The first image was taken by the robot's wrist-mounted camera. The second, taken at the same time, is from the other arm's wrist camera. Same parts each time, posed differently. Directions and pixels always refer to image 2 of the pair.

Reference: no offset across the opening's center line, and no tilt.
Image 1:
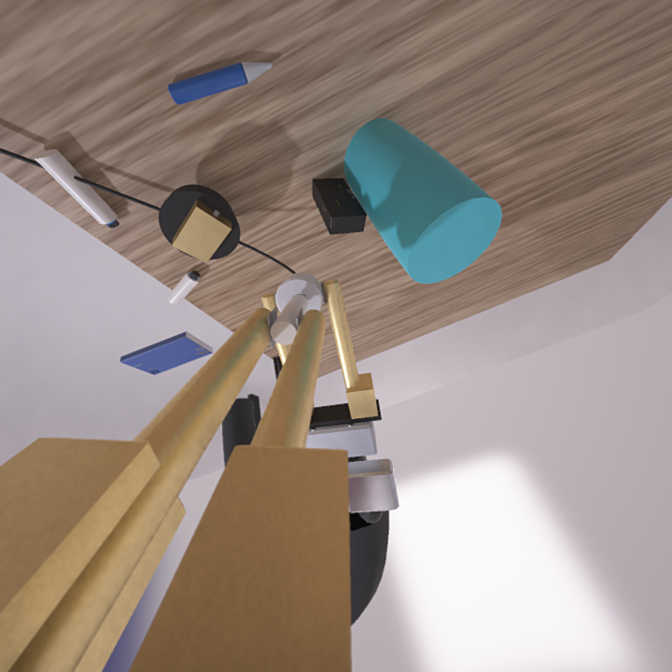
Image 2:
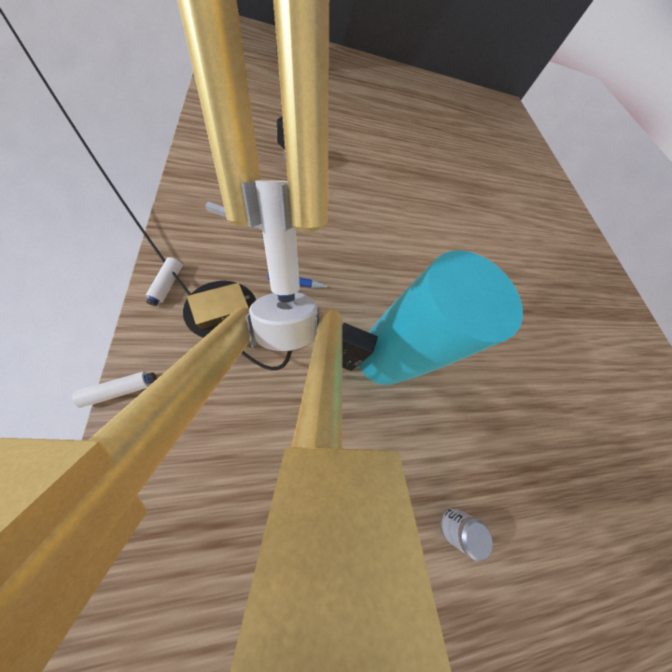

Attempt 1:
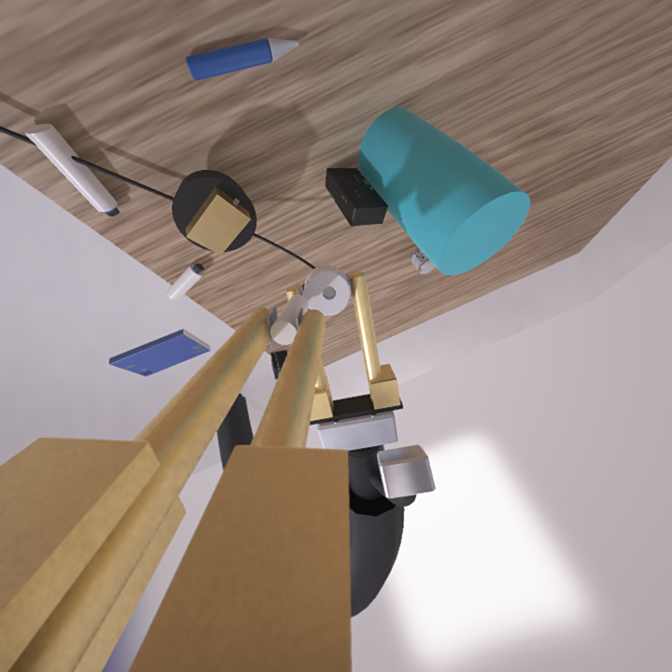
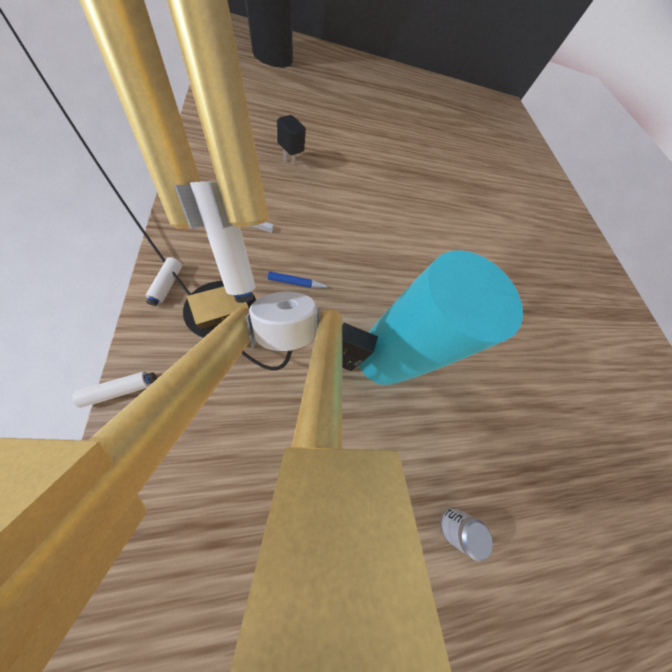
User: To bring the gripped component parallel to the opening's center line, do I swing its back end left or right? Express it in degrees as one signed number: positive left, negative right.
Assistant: -3.7
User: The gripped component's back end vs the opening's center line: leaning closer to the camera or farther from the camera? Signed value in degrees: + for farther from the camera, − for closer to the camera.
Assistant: 4.2
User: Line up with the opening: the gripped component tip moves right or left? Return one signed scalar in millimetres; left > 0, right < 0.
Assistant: -21
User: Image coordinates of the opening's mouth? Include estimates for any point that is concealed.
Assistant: (287, 304)
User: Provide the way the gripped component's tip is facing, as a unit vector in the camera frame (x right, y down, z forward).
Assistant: [0.05, 0.84, 0.54]

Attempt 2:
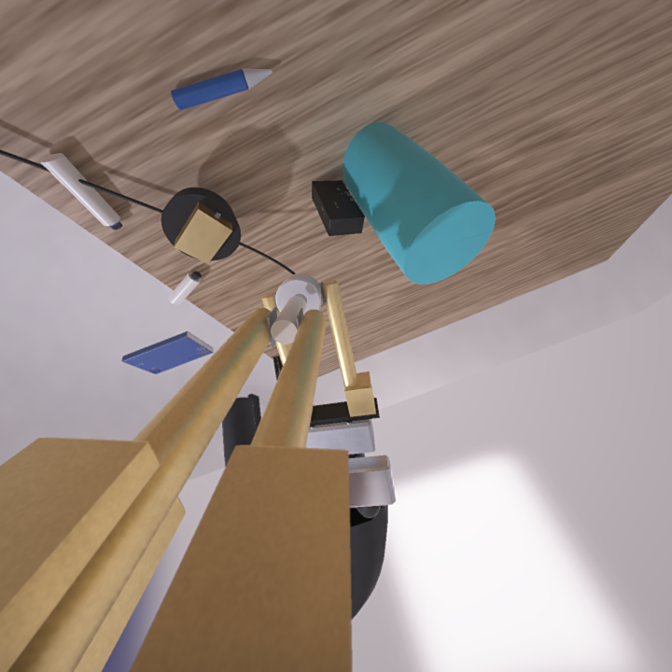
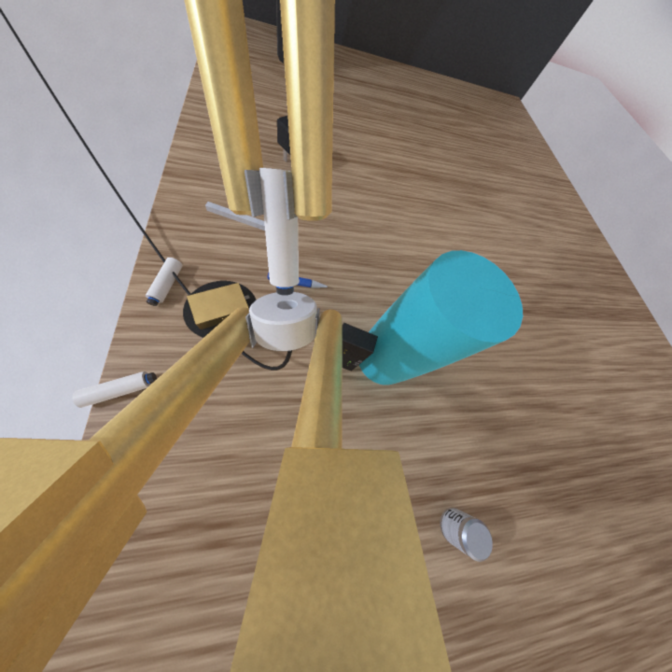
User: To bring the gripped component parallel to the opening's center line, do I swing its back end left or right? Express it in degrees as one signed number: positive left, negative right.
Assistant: 2.9
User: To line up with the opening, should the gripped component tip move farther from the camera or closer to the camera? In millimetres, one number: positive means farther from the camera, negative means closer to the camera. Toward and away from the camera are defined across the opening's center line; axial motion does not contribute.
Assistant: 0
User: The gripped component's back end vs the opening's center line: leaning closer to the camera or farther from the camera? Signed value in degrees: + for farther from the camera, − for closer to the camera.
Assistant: 0.9
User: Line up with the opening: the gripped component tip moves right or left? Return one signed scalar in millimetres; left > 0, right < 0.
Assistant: 0
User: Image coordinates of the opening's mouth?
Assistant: (287, 304)
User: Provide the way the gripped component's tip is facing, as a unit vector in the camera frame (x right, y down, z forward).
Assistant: [-0.08, 0.82, 0.56]

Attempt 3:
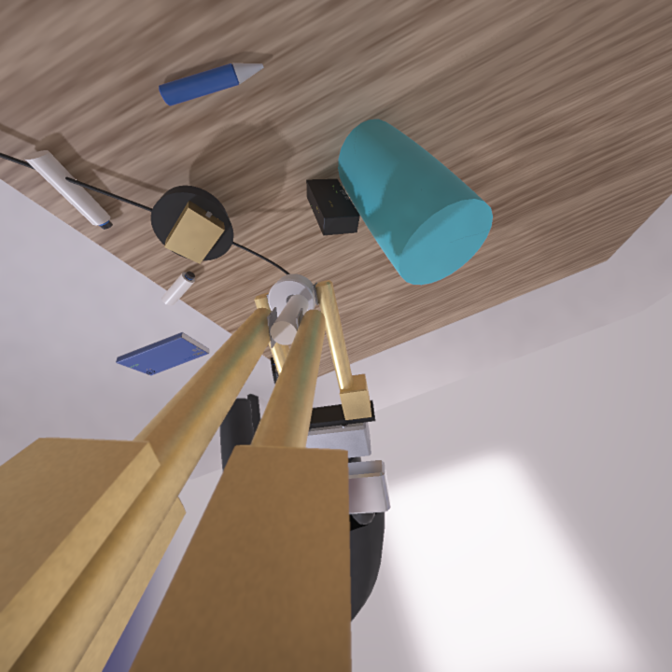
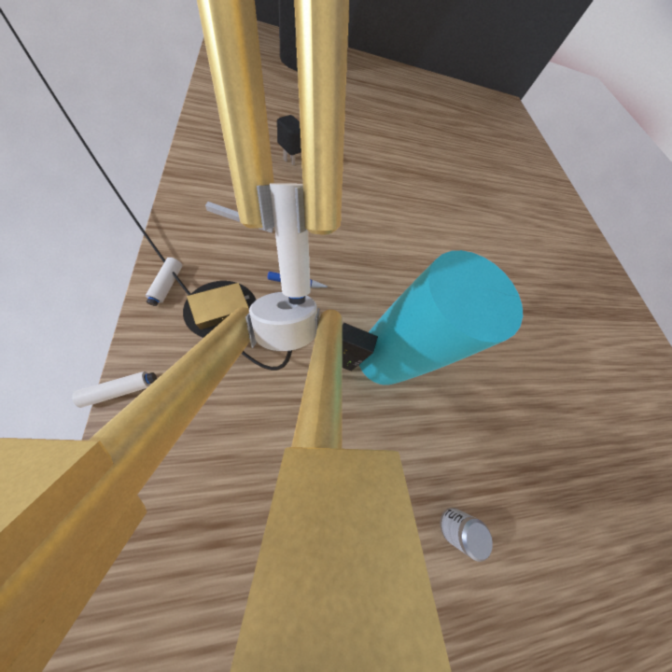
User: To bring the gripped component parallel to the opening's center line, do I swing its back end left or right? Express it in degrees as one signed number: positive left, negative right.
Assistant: 0.0
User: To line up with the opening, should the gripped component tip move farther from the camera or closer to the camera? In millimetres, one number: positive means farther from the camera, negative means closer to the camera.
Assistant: 2
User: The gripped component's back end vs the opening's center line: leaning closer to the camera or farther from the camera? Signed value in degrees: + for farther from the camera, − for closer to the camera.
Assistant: 0.0
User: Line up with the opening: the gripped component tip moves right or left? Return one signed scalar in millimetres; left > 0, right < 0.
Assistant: 5
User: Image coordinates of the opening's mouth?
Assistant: (287, 304)
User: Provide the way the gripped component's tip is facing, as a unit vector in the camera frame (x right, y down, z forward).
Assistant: [-0.03, 0.81, 0.58]
